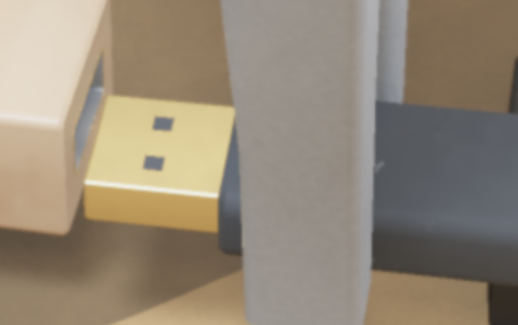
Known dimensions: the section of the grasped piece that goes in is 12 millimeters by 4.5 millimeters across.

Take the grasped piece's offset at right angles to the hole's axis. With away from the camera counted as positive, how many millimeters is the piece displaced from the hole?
-8.5 mm
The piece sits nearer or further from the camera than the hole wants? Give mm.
Nearer, 8.5 mm.
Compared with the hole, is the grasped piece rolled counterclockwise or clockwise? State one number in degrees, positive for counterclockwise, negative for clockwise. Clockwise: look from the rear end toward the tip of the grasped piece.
2
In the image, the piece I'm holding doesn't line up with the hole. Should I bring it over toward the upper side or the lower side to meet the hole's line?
upper
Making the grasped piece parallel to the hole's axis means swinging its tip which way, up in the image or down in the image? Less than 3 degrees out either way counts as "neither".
neither
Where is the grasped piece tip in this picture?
(95, 155)
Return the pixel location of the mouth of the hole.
(89, 110)
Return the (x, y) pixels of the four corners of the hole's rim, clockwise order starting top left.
(102, 47), (103, 90), (75, 175), (73, 130)
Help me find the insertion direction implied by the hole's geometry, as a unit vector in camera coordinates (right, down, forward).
[-0.96, -0.10, 0.26]
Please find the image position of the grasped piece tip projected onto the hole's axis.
(116, 113)
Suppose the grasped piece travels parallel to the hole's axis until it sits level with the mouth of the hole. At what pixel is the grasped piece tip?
(67, 152)
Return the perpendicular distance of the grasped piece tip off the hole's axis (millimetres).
9.5 mm
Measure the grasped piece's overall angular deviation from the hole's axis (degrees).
2 degrees
